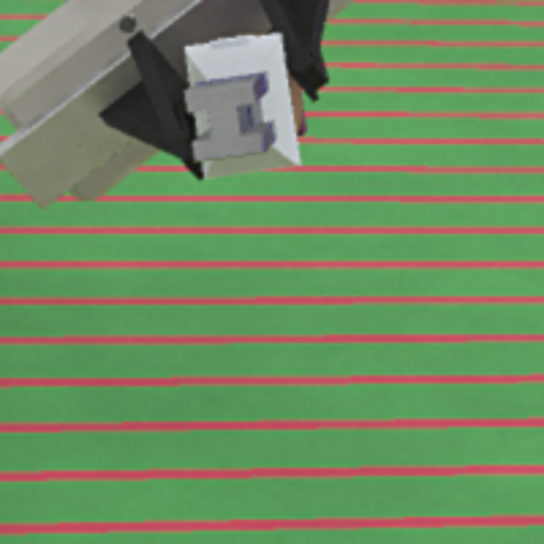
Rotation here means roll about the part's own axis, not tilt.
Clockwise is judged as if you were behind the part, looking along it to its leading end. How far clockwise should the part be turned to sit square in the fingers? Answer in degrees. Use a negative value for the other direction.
29

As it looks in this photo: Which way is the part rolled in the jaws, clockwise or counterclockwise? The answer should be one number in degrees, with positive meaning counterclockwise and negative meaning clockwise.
-29
